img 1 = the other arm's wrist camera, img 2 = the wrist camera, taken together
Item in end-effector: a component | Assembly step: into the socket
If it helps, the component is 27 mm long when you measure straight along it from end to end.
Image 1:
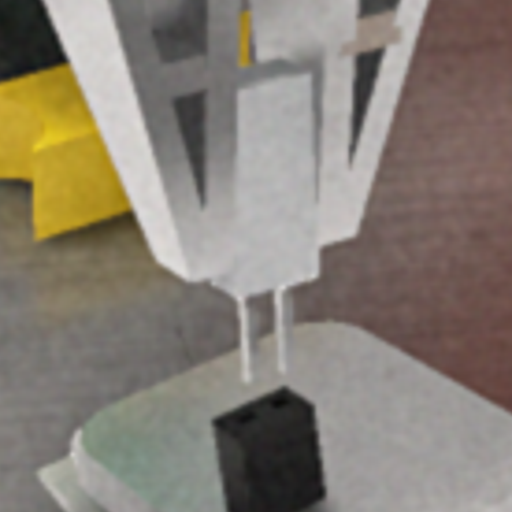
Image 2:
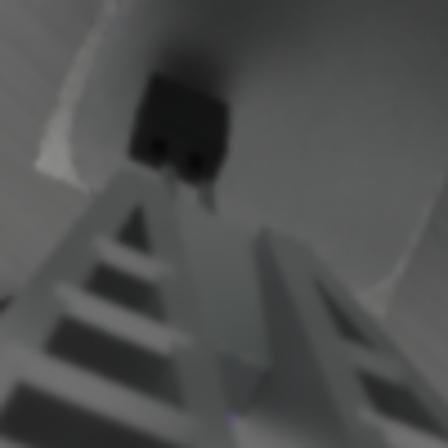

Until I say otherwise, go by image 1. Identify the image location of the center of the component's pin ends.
[269, 375]

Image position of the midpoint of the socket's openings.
[262, 409]

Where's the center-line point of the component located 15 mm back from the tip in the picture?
[261, 214]

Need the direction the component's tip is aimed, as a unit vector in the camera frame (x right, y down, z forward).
[0.07, 0.92, 0.39]

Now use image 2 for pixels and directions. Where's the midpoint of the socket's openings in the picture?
[177, 155]

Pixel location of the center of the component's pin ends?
[186, 178]

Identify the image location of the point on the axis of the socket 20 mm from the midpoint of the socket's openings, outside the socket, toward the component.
[163, 272]

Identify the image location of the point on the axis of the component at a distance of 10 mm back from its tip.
[192, 239]

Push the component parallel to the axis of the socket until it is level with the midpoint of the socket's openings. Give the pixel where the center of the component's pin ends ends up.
[187, 162]

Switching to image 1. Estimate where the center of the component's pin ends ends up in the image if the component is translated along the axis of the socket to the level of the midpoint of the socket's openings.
[274, 405]

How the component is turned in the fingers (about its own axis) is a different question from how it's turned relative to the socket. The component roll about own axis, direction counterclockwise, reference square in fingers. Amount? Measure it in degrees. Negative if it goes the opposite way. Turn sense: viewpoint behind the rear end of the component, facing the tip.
0

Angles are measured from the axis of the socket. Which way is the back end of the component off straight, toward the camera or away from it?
Away from the camera, by 3°.

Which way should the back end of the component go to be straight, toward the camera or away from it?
Toward the camera, by 3°.

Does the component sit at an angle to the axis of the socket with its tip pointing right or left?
Left

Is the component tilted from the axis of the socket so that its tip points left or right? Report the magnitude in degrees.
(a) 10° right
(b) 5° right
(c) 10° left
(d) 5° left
d

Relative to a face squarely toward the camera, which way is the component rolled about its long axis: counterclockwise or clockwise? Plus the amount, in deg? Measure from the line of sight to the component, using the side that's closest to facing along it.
Hard to tell from this view: probably between 8° counterclockwise and 40° counterclockwise. I'd look again from closer, or from another side.

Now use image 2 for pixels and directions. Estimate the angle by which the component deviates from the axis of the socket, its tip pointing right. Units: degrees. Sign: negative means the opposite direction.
-5

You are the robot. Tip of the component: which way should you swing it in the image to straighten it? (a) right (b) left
a
